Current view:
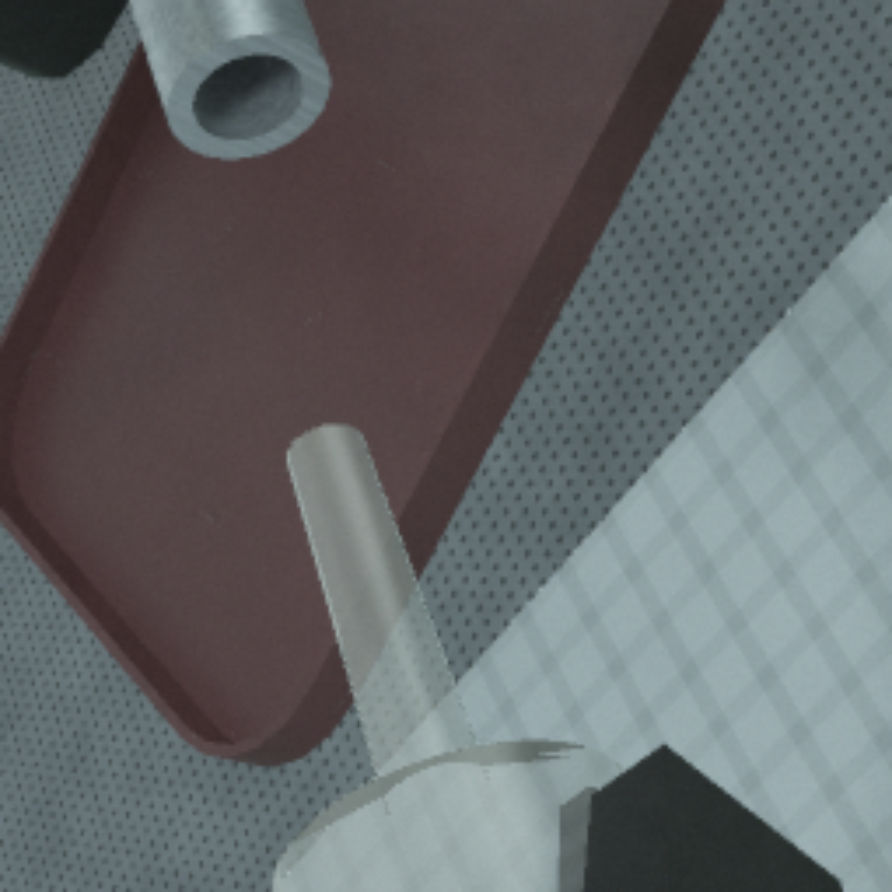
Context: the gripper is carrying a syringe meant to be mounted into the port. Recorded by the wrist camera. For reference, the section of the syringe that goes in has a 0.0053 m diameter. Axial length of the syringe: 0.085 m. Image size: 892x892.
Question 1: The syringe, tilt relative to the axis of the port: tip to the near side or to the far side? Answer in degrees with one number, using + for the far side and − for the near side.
0
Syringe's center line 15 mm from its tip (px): (401, 681)

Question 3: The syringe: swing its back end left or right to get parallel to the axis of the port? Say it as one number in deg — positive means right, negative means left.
0
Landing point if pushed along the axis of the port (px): (218, 130)
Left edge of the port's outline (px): (194, 116)

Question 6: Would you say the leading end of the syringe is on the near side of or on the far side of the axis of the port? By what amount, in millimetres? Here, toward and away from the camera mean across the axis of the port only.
2 mm to the far side
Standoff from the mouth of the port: 24 mm
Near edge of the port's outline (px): (236, 58)
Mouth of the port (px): (248, 97)
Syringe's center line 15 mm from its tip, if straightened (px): (403, 681)
